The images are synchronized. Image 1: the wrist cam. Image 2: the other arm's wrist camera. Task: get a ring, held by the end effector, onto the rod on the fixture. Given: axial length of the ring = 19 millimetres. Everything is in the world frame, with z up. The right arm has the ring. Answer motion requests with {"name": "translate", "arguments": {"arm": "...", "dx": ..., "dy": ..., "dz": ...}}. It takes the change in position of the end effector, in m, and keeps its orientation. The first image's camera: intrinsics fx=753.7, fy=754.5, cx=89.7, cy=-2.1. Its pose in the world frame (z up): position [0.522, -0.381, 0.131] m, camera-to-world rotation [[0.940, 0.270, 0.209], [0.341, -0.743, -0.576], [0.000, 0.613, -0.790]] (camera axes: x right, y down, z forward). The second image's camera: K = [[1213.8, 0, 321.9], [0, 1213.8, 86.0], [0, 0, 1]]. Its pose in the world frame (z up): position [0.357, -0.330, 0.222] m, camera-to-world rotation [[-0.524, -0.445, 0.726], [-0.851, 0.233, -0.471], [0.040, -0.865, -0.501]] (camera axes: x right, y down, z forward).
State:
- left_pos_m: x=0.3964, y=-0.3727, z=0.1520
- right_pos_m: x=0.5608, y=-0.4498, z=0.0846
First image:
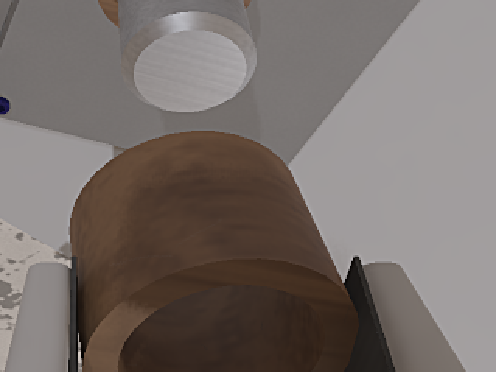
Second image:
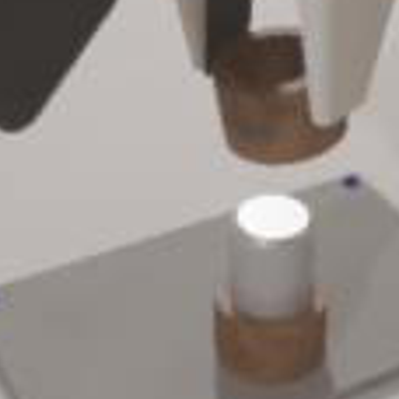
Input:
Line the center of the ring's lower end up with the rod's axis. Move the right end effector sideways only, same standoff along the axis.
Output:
{"name": "translate", "arguments": {"arm": "right", "dx": 0.0032, "dy": 0.0011, "dz": 0.0000}}

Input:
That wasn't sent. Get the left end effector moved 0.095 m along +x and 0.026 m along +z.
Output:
{"name": "translate", "arguments": {"arm": "left", "dx": 0.0950, "dy": 0.0000, "dz": 0.0260}}
